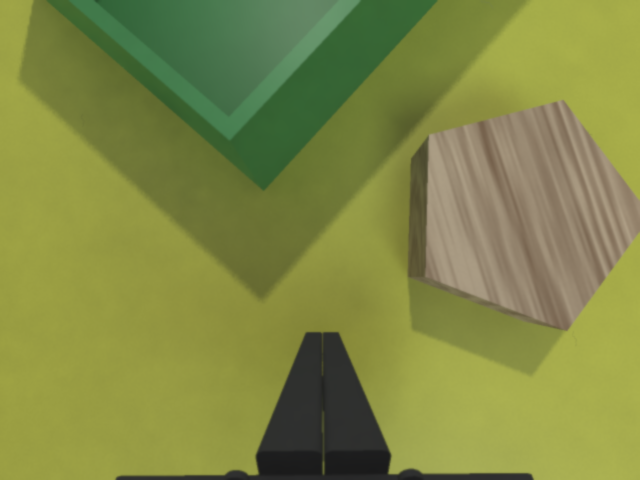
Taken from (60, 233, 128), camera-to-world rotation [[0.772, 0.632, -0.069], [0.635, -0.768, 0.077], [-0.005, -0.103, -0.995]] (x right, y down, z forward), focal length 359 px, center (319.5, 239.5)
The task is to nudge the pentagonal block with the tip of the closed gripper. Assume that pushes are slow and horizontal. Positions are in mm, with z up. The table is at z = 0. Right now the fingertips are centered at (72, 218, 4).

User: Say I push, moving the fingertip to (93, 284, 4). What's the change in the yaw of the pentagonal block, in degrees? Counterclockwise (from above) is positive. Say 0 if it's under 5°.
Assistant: 0
